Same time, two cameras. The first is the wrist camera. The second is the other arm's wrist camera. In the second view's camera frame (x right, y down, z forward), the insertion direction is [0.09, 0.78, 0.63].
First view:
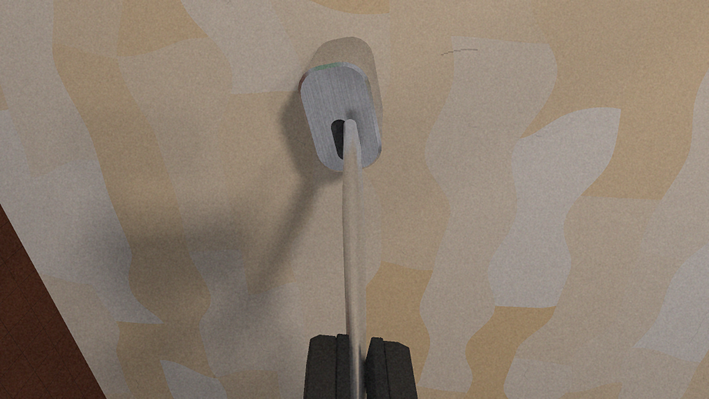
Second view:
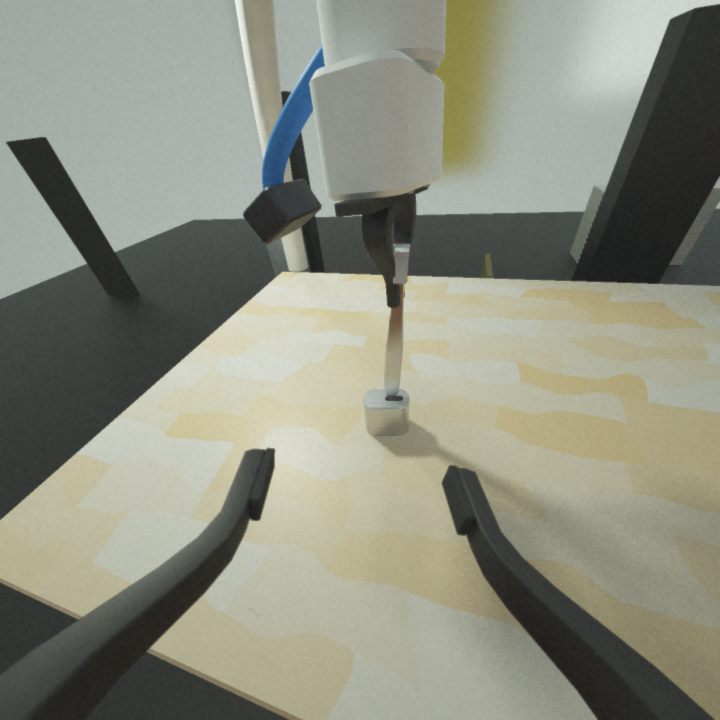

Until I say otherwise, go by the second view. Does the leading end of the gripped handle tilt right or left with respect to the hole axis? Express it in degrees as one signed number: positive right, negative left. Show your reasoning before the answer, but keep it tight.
Leading end at [390, 394]
50 mm back along its center line: [394, 349]
If it were straight, that would be at [389, 351]
The difference has a component of 4.8 px right
At about 1.23 px/mm, that's 4.8 / 1.23 = 3.9 mm
Its back end leans asin(3.9 / 50) = 4° that way, so its leading end points left
Final answer: -4

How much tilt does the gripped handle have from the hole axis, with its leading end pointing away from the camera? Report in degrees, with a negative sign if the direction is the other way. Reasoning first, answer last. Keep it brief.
Leading end at [390, 394]
50 mm back along its center line: [394, 349]
If it were straight, that would be at [389, 351]
The difference has a component of 2.5 px away from the camera
At about 0.74 px/mm, that's 2.5 / 0.74 = 3.4 mm
Its back end leans asin(3.4 / 50) = 4° that way, so its leading end points toward the camera
Final answer: -4

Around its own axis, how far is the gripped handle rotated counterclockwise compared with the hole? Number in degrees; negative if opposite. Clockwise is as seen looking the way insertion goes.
-2

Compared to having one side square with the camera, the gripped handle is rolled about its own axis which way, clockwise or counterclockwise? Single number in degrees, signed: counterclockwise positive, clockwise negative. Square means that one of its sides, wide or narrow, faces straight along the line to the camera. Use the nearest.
2

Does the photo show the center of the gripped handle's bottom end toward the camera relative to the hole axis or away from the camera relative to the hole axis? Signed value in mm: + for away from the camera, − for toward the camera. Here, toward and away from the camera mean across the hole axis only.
4.3

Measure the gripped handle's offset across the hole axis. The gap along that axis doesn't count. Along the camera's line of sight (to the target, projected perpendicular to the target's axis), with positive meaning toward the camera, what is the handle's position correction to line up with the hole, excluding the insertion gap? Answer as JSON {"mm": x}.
{"mm": 4.3}

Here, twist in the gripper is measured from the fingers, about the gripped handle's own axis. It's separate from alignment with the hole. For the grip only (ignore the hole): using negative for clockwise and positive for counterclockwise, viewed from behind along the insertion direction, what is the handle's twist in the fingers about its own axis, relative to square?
19°

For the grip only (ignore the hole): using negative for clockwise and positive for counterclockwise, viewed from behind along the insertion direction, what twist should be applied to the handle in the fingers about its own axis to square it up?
-19°

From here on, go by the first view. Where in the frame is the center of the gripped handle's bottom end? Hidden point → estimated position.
[352, 132]

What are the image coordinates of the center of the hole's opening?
[342, 140]

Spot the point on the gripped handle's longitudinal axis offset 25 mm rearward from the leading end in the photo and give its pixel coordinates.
[353, 169]

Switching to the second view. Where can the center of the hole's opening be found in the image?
[393, 398]

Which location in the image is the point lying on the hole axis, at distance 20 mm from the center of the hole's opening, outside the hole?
[393, 382]

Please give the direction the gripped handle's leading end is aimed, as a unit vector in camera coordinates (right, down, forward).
[0.00, 0.82, 0.58]

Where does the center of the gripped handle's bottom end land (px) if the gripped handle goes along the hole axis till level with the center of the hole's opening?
[390, 395]

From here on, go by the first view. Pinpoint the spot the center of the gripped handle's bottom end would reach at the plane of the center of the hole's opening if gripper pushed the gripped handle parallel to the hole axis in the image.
[352, 131]
